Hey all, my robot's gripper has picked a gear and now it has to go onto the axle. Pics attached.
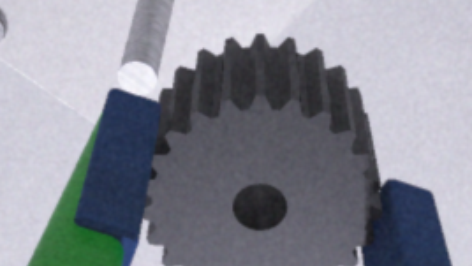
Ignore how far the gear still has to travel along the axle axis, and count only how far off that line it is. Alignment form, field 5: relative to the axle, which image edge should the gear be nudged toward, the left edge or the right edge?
Left edge
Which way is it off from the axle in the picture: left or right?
Right
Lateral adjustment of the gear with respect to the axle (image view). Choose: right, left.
Left
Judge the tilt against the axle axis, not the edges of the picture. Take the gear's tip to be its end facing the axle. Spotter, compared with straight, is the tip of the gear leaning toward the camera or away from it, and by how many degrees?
Away from the camera, 10°
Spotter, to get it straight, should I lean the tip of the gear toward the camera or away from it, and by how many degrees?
Toward the camera, 10°
